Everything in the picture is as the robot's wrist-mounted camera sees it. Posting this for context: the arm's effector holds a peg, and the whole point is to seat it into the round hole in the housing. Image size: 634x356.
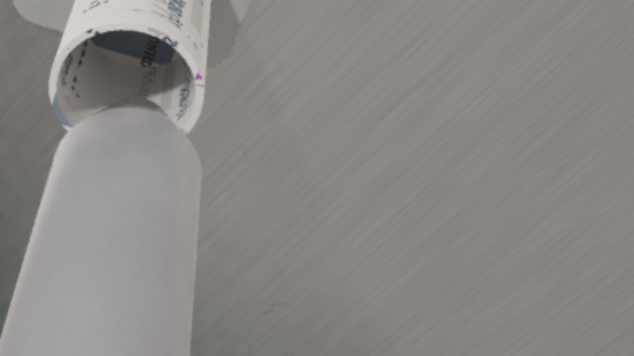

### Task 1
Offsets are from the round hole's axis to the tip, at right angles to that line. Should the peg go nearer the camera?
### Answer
Yes
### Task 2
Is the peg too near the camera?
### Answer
No
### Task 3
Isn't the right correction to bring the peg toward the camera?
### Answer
Yes
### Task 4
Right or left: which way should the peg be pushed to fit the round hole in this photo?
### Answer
It should be pushed to the left.
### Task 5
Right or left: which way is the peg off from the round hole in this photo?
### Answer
It's off to the right.
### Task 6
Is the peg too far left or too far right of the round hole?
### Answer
right
